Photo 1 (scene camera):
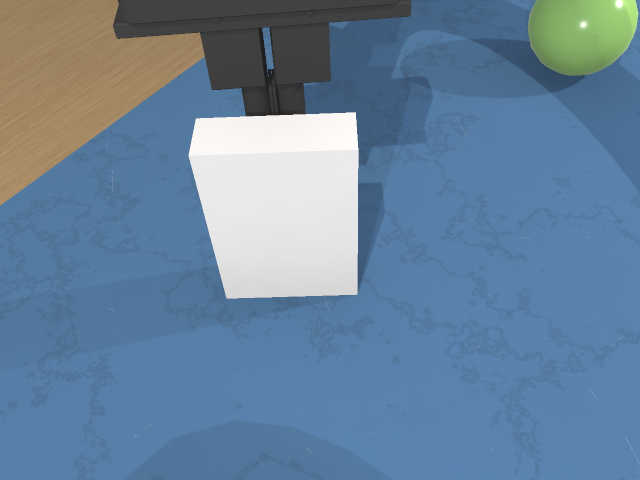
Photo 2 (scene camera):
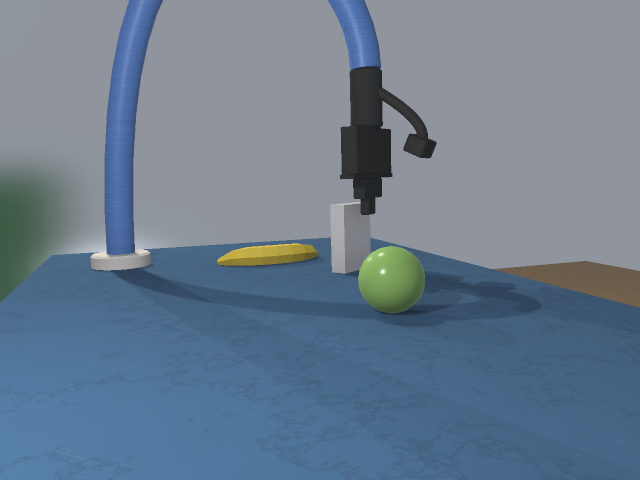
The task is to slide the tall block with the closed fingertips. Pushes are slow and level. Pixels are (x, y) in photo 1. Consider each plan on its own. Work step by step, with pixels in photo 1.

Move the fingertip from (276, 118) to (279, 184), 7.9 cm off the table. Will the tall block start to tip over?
Center of mass: (284, 215)
The push is 7.9 cm up, and the edge of the base is 1.1 cm past the center of mass.
Tipping takes table friction over about 0.1, and most tables have more.
Answer: Yes

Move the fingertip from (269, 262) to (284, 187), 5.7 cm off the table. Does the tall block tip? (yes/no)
Center of mass: (284, 215)
The push is 5.7 cm up, and the edge of the base is 1.2 cm past the center of mass.
Tipping takes table friction over about 0.2, and most tables have more.
Answer: yes
